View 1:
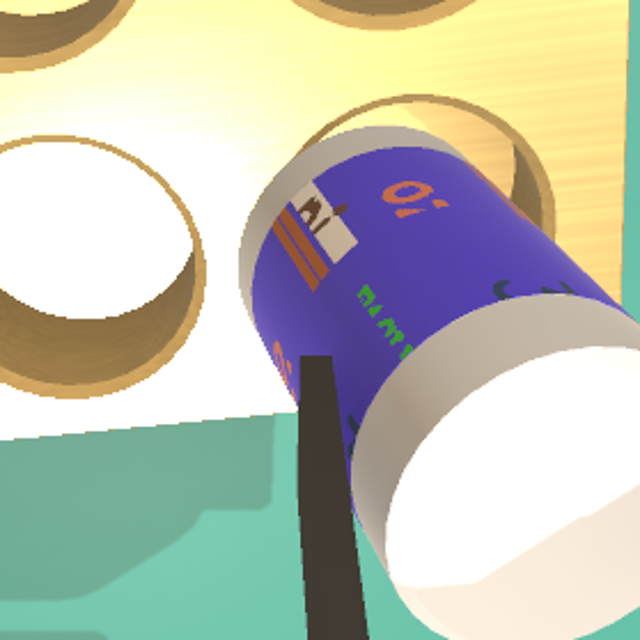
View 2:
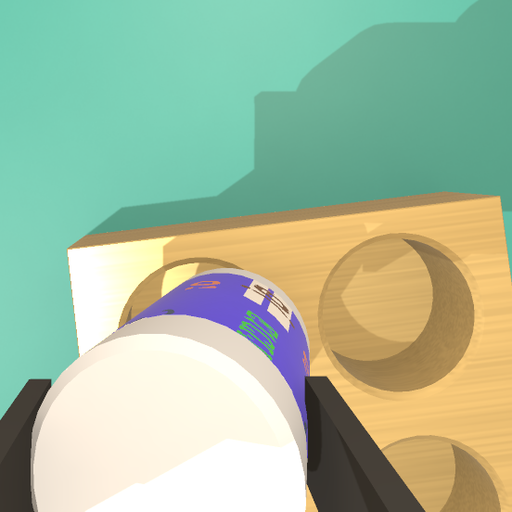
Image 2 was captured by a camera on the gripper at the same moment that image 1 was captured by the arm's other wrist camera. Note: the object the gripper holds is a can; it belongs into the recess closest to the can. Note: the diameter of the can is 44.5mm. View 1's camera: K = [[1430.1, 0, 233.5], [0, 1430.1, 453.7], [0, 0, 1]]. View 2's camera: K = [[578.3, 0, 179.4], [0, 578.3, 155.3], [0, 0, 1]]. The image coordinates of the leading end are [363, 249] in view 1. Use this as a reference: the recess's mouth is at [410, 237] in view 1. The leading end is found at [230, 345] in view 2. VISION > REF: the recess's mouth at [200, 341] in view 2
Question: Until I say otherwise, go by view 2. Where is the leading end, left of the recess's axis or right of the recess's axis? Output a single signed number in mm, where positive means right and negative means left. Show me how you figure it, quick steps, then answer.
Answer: Leading end at [230, 345], recess at [200, 341]
Gap along the axis ≈ 4.9 mm
Pushed straight in, it lands at [228, 340]
Its miss has a component of 27.9 px right
Scale that way ≈ 3.4 px/mm
Offset = 27.9 / 3.4 = 8.2 mm
Final answer: +8.2
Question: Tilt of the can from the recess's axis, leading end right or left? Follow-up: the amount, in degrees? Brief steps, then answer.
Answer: Leading end at [230, 345]
50 mm back along its center line: [195, 411]
If it were straight, that would be at [253, 421]
The difference has a component of 54.9 px left
At about 4.98 px/mm, that's 54.9 / 4.98 = 11.0 mm
Its back end leans asin(11.0 / 50) = 13° that way, so its leading end points right
Final answer: 13° right
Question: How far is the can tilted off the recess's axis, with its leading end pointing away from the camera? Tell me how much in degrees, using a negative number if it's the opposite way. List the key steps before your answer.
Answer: Leading end at [230, 345]
50 mm back along its center line: [195, 411]
If it were straight, that would be at [253, 421]
The difference has a component of 19.9 px towards the camera
At about 5.03 px/mm, that's 19.9 / 5.03 = 4.0 mm
Its back end leans asin(4.0 / 50) = 5° that way, so its leading end points away from the camera
Final answer: +5
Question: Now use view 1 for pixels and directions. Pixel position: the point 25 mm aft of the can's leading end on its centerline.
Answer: [413, 316]
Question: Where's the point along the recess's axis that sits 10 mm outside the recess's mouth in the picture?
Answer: [416, 260]
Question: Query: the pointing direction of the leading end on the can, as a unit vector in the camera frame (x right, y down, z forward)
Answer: [-0.23, -0.52, 0.82]
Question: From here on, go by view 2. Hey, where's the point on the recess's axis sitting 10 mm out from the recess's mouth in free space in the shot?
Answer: [202, 352]
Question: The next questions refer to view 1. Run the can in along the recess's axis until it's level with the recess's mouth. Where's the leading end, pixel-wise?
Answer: [361, 238]
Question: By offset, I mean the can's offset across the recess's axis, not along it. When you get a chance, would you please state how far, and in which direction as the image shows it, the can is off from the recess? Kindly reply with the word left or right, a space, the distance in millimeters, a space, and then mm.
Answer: left 8.1 mm
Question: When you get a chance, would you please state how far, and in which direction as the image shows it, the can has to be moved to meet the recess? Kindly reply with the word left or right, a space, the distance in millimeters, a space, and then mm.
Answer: right 8.1 mm
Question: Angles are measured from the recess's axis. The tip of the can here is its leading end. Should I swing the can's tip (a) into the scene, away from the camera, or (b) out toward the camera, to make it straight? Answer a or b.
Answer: a
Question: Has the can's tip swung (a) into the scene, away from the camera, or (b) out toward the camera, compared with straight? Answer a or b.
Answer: b
